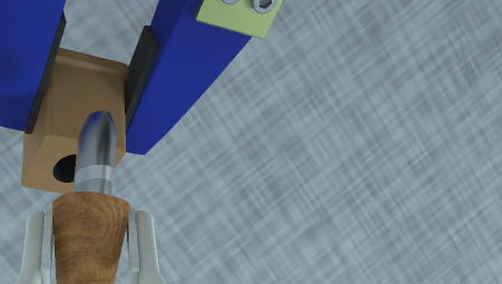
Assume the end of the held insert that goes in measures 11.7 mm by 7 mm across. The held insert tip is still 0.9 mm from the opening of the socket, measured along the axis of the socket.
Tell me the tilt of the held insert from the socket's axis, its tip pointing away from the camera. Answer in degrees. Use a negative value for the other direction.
-10

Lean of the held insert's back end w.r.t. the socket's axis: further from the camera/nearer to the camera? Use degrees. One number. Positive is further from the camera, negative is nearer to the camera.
+10

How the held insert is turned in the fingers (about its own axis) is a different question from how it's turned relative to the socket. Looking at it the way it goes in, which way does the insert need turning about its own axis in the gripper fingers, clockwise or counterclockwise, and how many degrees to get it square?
27° counterclockwise

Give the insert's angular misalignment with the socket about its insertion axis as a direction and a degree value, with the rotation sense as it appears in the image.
clockwise 8 deg

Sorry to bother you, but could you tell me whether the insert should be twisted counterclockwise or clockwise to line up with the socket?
Counterclockwise

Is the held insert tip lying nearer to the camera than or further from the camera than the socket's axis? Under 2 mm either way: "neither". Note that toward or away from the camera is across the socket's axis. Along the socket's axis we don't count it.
Nearer

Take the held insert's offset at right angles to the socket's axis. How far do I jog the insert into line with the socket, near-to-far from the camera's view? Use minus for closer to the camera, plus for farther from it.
+22 mm

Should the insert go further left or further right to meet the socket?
left

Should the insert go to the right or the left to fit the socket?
It should go to the left.

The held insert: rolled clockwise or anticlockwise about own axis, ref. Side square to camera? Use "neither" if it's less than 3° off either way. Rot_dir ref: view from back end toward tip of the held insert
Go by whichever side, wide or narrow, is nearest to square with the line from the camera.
Clockwise
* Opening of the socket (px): [71, 168]
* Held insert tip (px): [98, 118]
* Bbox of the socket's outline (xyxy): [52, 154, 90, 182]
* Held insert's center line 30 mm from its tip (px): [87, 252]
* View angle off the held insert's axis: 63°
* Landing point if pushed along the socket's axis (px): [98, 114]
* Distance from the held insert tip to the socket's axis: 23 mm
